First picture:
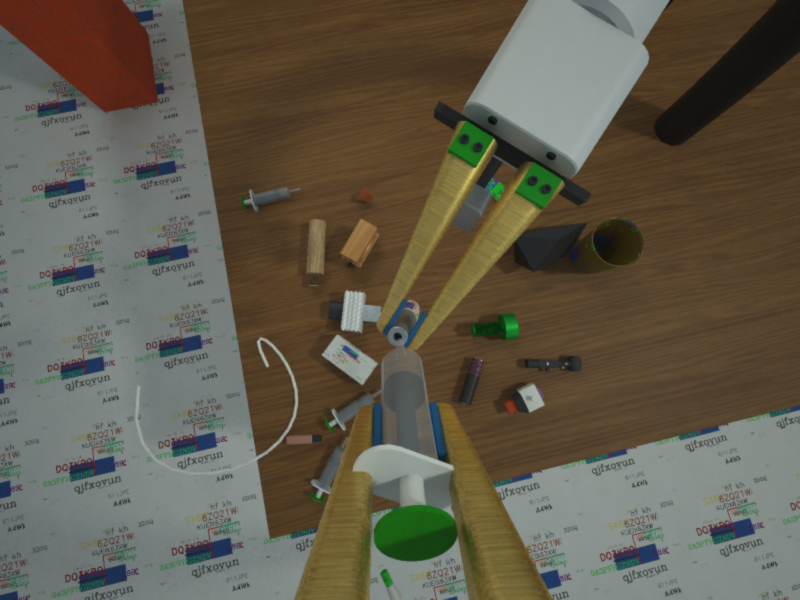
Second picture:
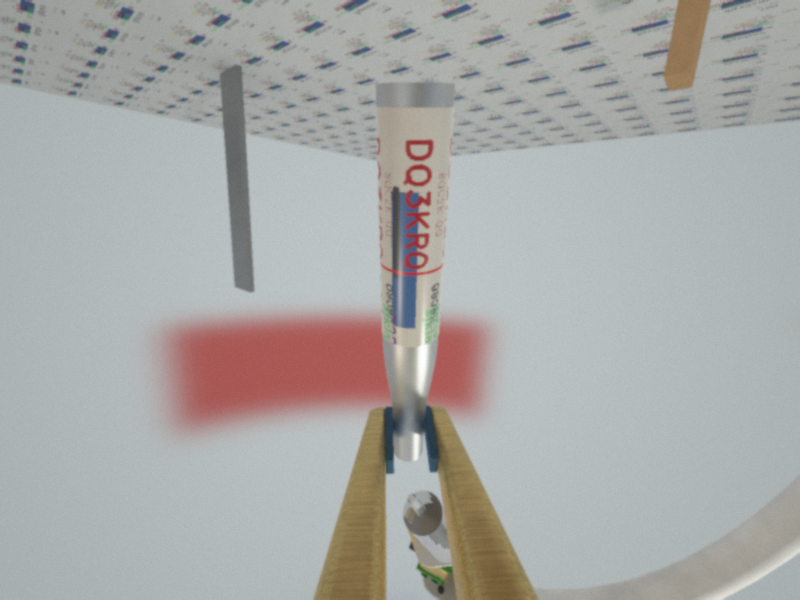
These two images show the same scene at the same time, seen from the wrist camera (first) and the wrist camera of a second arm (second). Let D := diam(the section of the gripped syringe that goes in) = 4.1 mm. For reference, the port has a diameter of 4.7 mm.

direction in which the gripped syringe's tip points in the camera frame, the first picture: [-0.04, -0.45, 0.89]
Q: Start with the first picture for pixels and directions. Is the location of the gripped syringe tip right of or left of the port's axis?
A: right
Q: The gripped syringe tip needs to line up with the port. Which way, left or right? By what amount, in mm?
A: left, 3.4 mm
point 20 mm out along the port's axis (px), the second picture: [407, 483]
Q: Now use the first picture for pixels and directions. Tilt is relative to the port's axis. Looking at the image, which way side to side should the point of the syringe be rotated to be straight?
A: Right
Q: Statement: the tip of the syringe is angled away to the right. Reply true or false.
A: false
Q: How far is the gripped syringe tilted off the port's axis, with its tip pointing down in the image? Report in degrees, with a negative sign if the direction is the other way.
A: -20
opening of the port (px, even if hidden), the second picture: [408, 449]
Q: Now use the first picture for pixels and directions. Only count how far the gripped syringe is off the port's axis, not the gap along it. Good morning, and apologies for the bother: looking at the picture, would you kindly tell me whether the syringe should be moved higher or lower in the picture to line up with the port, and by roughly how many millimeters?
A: Lower, by 2.7 mm
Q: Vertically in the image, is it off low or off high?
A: High
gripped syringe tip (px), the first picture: [399, 341]
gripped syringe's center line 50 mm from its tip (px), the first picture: [406, 421]
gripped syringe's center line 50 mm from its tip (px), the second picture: [437, 532]
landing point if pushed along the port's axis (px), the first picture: [403, 331]
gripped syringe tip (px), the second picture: [411, 498]
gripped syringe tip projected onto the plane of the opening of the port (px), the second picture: [412, 459]
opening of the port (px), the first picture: [397, 336]
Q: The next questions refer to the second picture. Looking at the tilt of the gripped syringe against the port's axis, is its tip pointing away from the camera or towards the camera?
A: towards
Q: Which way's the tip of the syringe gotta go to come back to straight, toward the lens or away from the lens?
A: Away
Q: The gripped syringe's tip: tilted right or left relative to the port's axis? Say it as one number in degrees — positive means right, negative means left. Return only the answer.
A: -15
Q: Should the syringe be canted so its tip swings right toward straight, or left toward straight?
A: Right
